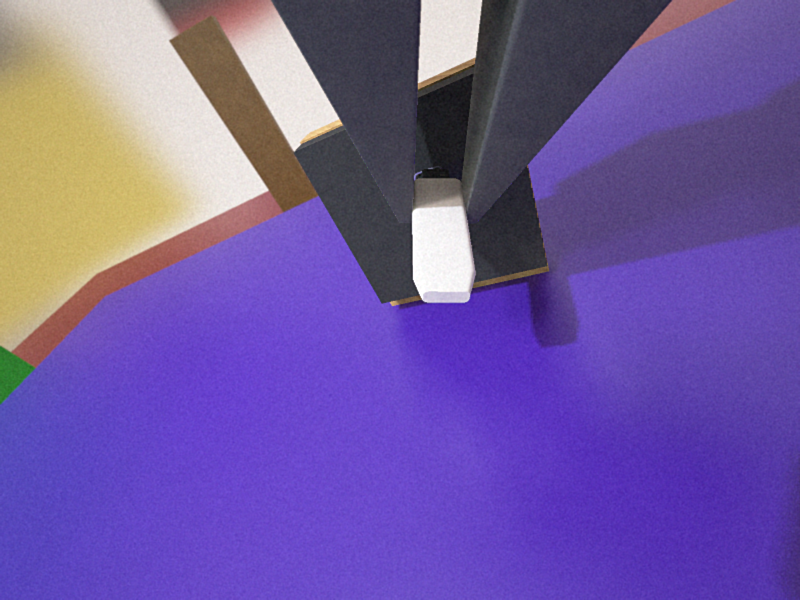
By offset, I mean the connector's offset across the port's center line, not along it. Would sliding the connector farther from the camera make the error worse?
No
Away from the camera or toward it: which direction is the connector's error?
Toward the camera.
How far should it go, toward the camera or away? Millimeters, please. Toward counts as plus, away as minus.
-2 mm
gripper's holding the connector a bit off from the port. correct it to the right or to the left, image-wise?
to the left
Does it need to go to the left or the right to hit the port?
left
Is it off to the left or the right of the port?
right
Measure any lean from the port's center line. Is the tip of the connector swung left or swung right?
It's swung left.
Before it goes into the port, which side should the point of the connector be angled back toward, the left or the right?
It should be angled back toward the right.
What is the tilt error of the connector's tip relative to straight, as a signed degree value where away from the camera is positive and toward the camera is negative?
-9°
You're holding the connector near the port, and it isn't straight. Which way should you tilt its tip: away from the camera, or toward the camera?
away
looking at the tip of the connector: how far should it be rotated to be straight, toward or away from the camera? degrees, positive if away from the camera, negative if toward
+9°
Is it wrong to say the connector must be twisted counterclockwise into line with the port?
No
